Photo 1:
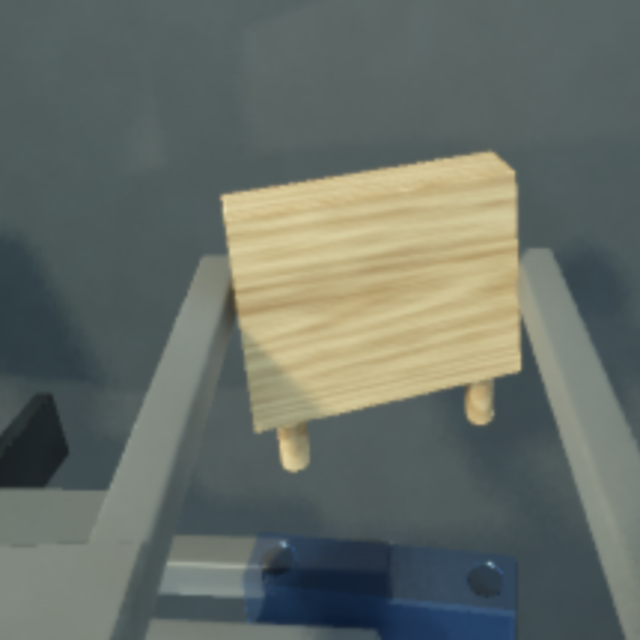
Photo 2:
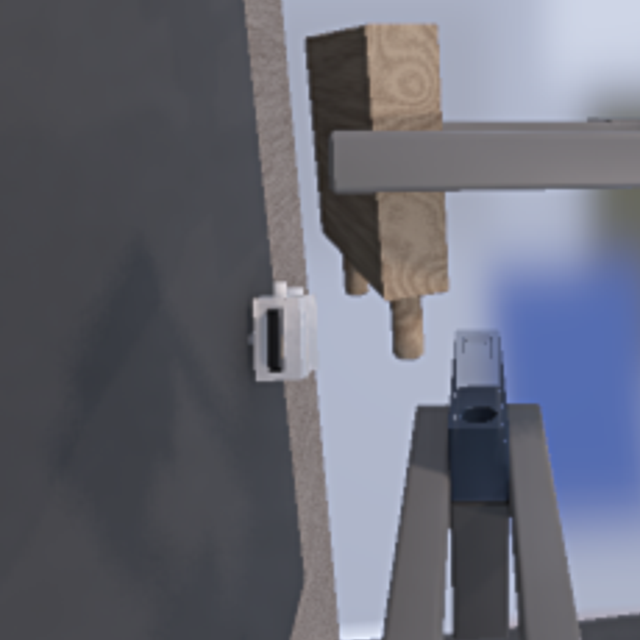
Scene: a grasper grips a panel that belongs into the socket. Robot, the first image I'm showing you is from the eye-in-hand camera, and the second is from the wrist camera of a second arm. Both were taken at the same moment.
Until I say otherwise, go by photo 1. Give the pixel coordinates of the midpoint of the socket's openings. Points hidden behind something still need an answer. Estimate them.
[379, 568]
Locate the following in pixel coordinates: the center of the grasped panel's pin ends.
[390, 439]
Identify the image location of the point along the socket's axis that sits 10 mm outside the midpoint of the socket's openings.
[377, 530]
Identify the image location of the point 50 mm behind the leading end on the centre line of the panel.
[373, 237]
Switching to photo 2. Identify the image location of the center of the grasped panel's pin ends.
[380, 320]
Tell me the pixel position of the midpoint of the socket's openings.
[477, 371]
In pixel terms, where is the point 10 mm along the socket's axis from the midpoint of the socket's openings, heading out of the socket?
[477, 329]
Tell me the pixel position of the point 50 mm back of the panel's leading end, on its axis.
[364, 93]
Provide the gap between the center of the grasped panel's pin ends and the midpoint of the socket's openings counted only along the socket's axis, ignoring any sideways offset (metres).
0.013 m
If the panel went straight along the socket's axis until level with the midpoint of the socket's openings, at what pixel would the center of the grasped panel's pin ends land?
[382, 372]
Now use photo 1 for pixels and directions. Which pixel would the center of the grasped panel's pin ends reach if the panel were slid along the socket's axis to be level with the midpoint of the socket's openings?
[393, 483]
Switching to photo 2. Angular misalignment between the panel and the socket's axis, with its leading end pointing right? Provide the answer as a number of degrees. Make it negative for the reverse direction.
1.1
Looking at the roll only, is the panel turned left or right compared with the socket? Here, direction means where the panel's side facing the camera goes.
right
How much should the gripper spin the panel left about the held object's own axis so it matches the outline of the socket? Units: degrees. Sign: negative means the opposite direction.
22.7
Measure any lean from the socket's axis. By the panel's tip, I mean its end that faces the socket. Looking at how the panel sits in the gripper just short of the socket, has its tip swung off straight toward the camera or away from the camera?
Its tip has swung 1.8° away from the camera.
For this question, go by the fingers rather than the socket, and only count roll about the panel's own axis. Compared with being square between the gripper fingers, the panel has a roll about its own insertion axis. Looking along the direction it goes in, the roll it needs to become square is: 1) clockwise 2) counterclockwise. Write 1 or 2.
1
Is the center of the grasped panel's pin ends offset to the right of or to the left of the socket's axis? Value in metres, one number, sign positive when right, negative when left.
-0.022
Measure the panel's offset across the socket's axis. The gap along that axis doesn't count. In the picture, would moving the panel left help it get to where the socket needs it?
No
